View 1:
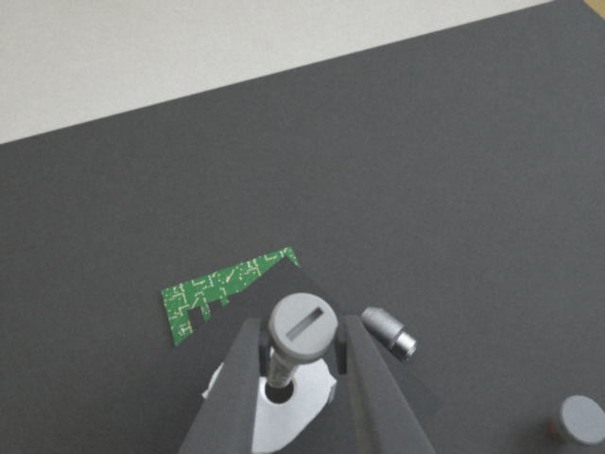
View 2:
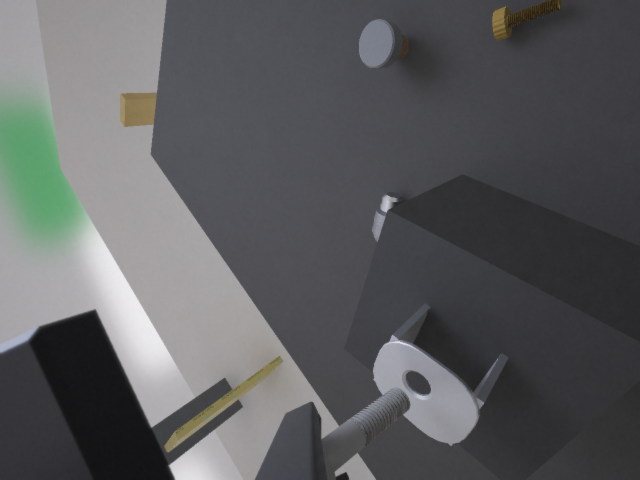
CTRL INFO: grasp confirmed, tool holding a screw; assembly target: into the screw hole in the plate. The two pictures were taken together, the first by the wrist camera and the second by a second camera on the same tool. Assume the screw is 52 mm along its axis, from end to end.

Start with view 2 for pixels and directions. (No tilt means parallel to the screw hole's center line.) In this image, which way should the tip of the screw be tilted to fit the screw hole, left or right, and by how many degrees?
Left, 8.8 degrees
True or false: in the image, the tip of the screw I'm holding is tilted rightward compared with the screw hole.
True
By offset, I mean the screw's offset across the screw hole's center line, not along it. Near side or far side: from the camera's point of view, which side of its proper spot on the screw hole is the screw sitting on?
Far side
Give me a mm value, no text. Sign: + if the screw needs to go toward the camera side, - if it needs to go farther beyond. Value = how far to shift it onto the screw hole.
2
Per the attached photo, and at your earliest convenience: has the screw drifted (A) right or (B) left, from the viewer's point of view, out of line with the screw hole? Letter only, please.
B
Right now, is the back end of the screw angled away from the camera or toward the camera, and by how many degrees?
Toward the camera, 6.7 degrees
